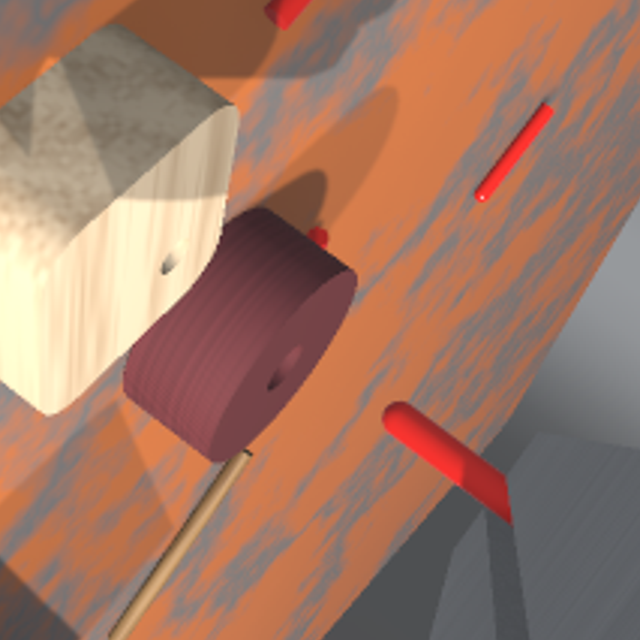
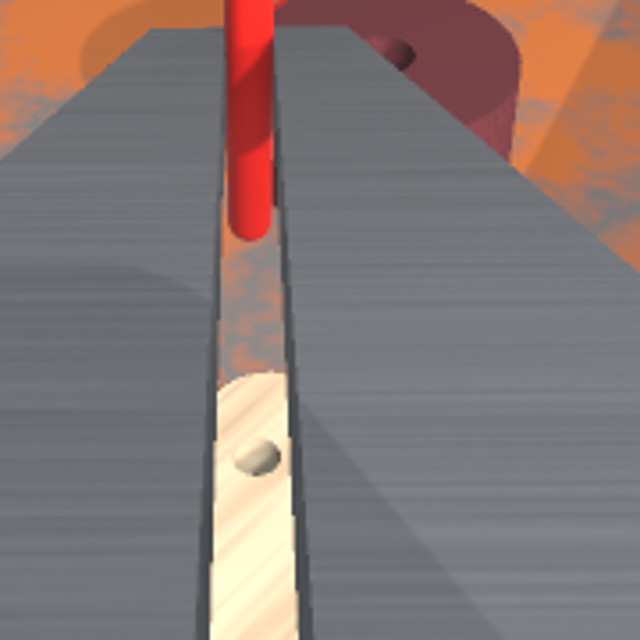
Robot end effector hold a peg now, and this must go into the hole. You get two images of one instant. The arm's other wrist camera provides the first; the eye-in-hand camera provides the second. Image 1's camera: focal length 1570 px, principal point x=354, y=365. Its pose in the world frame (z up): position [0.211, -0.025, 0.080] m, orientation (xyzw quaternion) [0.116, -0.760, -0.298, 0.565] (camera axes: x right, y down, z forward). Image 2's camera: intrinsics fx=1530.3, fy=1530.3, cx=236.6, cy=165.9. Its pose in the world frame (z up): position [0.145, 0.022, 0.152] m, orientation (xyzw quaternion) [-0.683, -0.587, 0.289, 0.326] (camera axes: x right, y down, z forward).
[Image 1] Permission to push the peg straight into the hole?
Yes. It's lined up and straight, so guide it straight in.
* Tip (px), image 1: x=385, y=408
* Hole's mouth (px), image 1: x=175, y=256
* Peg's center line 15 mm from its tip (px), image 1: x=483, y=481
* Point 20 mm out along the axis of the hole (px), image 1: x=298, y=348
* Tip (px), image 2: x=249, y=235
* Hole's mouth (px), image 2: x=256, y=456
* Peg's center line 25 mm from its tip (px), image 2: x=249, y=28
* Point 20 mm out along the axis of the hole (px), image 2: x=255, y=331
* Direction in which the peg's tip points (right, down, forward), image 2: [0.01, 0.78, 0.62]
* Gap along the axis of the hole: 33.4 mm
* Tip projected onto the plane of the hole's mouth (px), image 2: x=251, y=456
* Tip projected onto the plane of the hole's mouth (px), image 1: x=177, y=253
